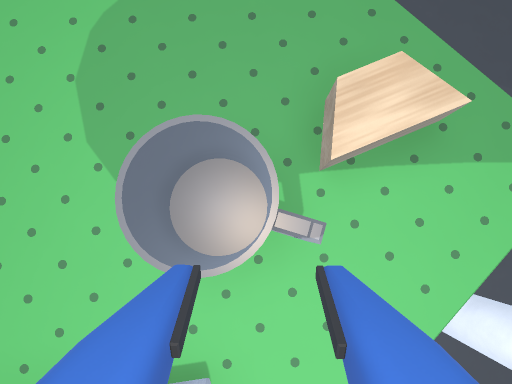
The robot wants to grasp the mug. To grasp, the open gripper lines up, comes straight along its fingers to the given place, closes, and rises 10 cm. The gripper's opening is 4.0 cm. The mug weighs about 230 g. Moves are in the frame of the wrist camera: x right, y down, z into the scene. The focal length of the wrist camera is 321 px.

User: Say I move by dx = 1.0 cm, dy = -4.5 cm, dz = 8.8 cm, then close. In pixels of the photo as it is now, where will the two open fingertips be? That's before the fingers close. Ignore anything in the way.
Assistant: (241, 164) and (305, 164)

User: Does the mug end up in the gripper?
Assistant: Yes

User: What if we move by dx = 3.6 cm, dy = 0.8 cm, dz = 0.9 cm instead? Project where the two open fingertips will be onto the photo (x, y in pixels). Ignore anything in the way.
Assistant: (301, 286) and (408, 286)

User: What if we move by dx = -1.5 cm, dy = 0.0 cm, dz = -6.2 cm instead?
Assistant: (33, 369) and (290, 370)

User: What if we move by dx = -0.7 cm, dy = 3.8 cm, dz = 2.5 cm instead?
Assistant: (193, 344) and (287, 345)

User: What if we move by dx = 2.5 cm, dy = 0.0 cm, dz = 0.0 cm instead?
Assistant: (272, 270) and (387, 271)

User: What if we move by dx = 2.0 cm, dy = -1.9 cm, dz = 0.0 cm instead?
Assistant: (258, 216) and (373, 216)

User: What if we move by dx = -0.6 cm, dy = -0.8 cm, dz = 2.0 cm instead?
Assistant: (195, 239) and (292, 239)

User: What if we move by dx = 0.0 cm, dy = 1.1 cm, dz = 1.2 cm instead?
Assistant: (206, 291) and (309, 291)

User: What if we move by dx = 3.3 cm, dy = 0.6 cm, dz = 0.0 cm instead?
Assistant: (296, 288) and (411, 288)
